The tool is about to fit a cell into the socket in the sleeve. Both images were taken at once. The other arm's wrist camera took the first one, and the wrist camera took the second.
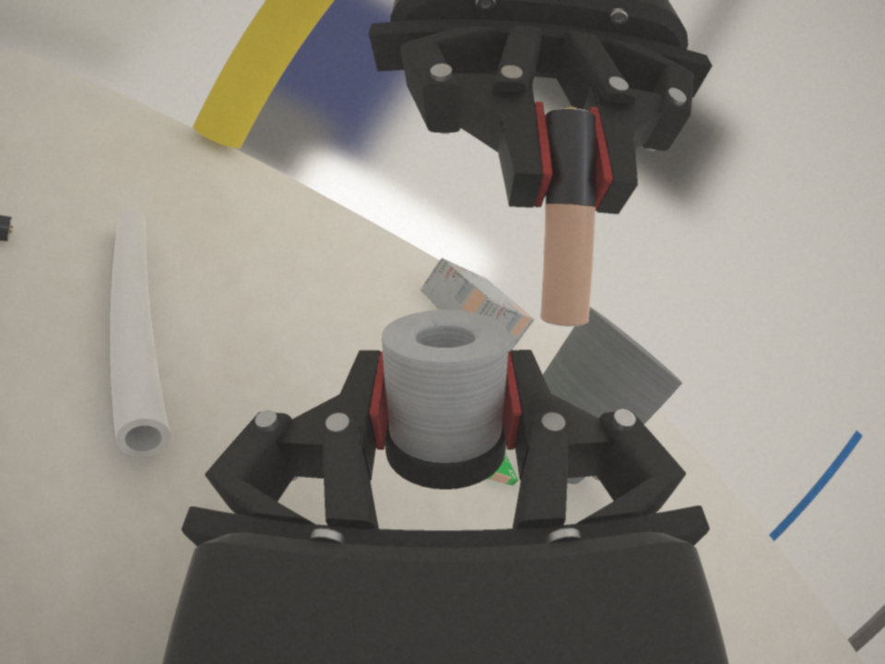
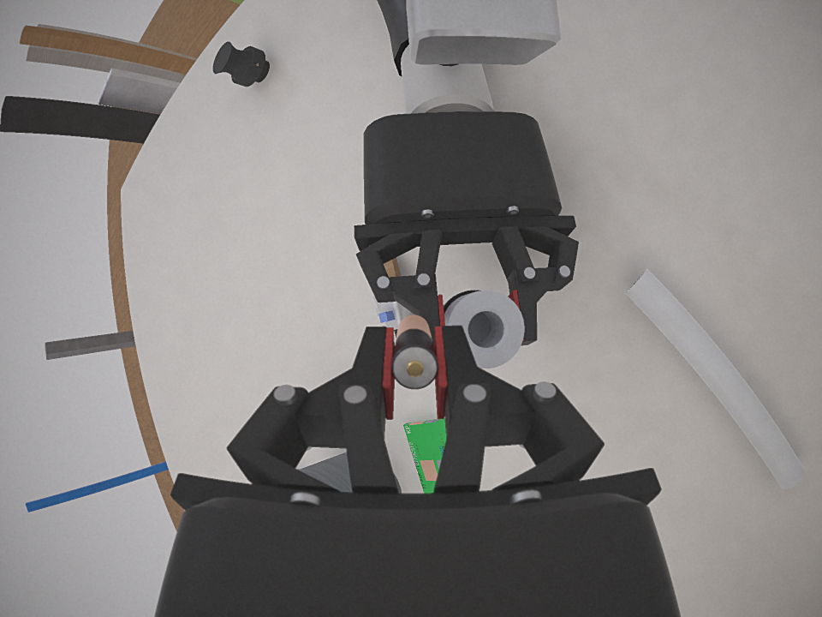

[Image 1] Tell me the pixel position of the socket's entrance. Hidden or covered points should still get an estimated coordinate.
(445, 332)
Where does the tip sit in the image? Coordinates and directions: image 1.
(564, 320)
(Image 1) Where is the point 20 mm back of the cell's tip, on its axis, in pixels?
(569, 226)
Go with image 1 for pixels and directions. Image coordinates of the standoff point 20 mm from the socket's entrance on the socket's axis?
(444, 240)
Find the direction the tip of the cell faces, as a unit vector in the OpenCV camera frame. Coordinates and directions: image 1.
[-0.01, 0.96, 0.27]
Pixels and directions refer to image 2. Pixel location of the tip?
(413, 330)
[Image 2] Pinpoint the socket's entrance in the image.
(486, 329)
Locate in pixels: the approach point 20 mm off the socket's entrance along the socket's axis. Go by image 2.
(500, 332)
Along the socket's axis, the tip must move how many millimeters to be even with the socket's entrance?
3.4 mm
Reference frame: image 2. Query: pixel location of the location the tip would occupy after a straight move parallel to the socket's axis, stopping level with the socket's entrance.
(413, 329)
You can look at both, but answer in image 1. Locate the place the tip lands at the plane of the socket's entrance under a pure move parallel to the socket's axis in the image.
(562, 335)
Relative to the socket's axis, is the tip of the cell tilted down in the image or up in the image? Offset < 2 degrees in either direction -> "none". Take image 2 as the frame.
Up
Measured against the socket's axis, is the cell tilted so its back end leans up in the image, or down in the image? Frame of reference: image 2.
Down
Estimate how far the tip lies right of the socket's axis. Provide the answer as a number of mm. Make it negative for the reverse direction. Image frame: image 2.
-25.6
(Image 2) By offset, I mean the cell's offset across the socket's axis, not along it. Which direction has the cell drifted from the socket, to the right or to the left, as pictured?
It has drifted to the left.
